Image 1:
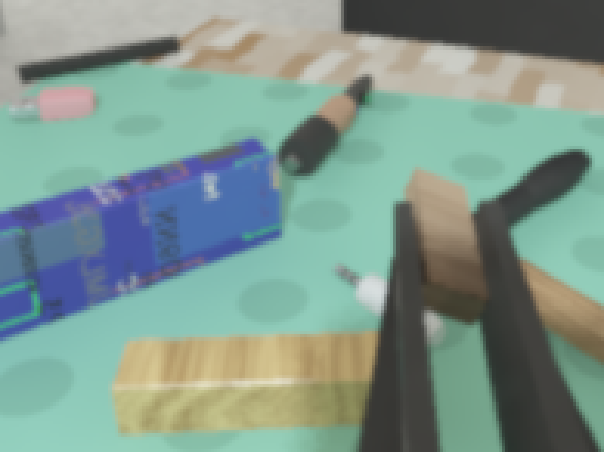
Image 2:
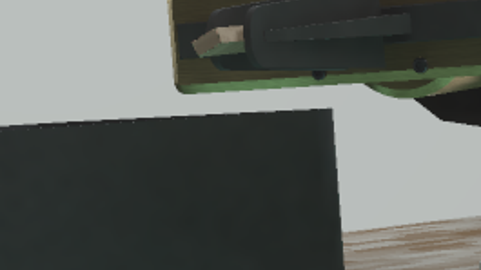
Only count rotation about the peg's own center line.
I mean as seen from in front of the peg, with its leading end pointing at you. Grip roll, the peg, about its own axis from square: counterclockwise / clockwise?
counterclockwise
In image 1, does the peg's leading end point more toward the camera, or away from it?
away
